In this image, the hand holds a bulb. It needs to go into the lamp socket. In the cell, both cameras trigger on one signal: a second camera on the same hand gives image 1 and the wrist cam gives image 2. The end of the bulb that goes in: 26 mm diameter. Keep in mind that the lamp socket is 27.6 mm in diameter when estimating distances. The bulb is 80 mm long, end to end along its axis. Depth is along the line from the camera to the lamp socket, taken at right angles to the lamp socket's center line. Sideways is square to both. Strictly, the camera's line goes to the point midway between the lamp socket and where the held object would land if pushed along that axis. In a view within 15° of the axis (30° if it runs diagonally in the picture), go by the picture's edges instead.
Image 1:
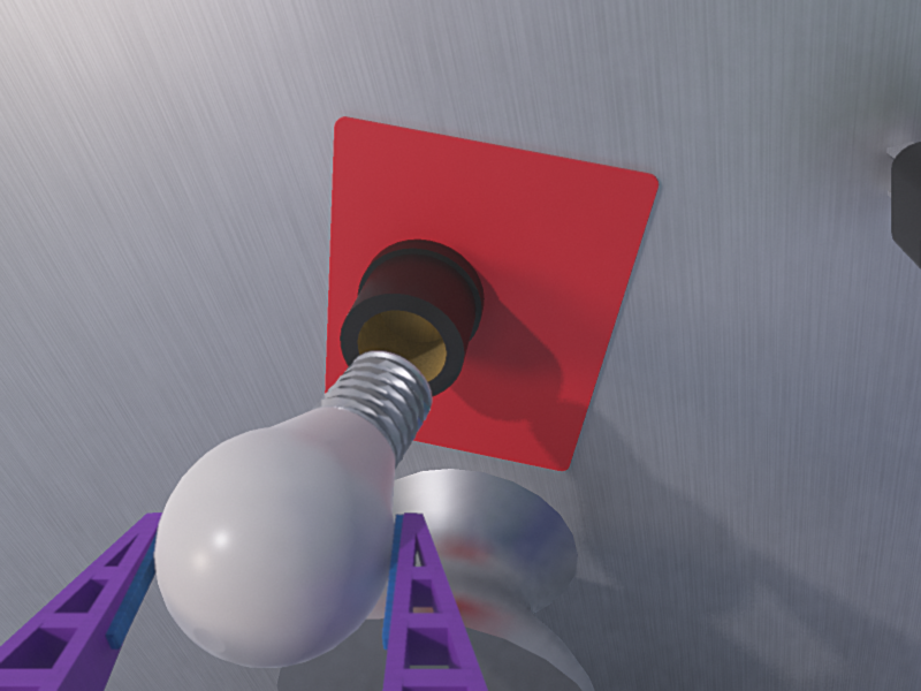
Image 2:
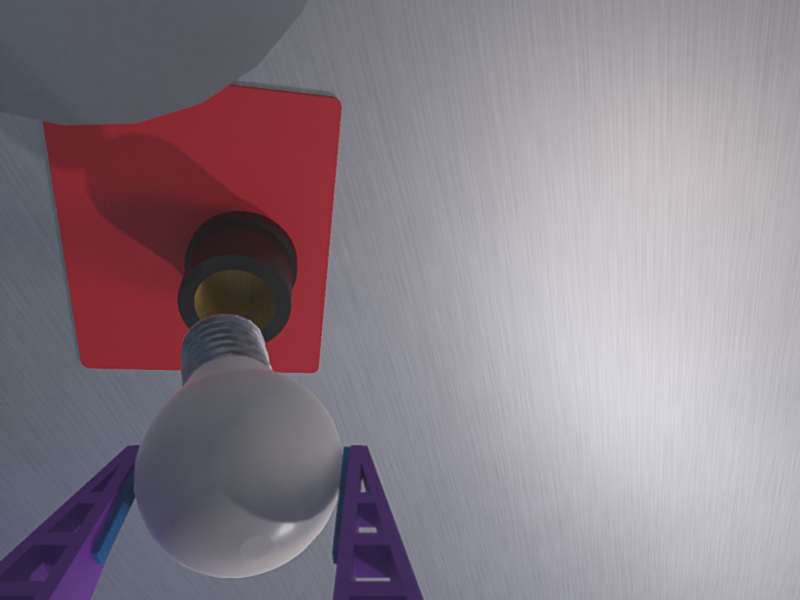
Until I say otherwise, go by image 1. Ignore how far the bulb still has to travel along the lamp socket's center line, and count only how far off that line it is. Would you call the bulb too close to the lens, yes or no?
Yes
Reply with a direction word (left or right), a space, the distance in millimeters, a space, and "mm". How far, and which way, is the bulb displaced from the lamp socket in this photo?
right 1.3 mm
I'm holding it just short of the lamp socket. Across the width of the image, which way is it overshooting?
To the right.
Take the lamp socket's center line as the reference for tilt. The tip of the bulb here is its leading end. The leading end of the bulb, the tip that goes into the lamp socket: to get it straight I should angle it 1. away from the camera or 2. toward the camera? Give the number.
1
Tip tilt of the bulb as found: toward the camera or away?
As found, the tip is tilted 5° toward the camera.
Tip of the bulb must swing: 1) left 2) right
1
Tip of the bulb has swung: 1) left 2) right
2
